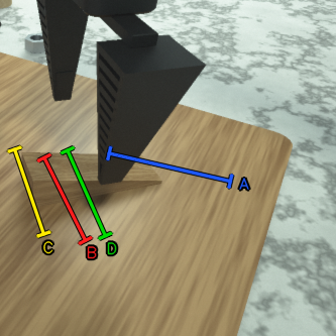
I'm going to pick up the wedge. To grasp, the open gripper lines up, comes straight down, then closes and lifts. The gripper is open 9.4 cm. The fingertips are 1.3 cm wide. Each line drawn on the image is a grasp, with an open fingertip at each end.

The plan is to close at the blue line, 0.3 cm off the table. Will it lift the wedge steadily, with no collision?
No
